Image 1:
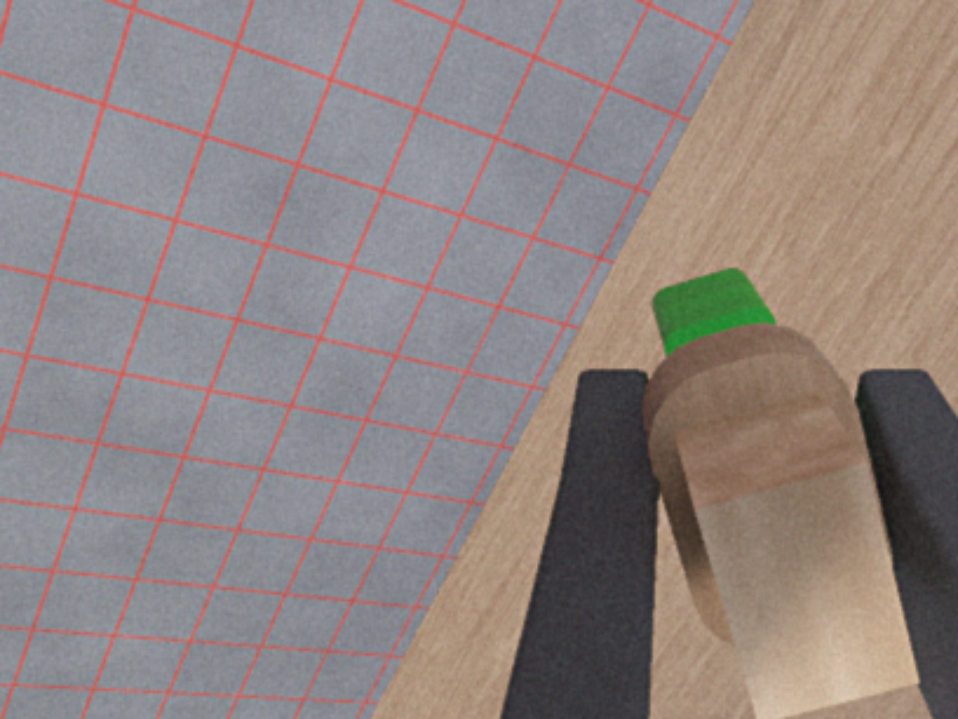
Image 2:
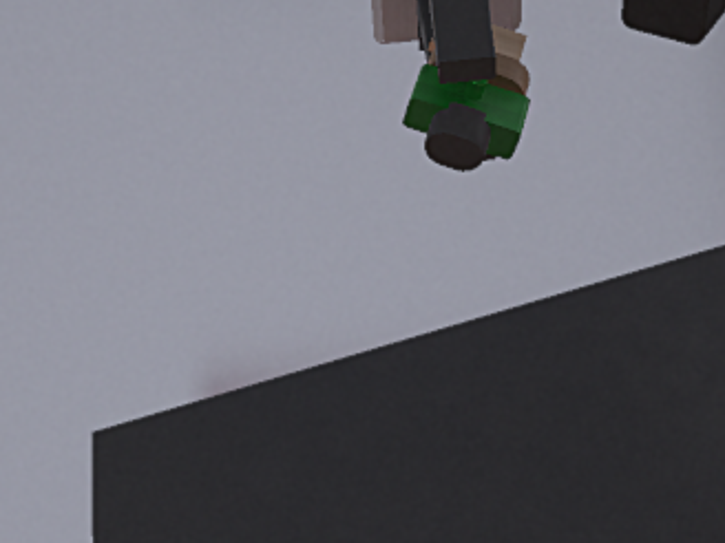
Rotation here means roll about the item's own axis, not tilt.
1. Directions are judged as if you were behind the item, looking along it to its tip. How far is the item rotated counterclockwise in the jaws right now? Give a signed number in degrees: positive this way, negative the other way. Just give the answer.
17
